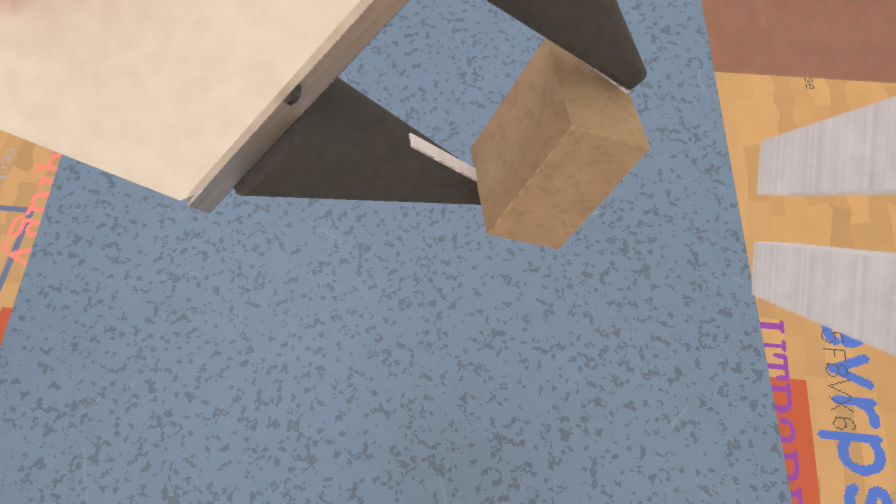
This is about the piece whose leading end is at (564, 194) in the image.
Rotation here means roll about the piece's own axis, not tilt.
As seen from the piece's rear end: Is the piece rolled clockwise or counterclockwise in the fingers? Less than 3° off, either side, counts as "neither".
Clockwise
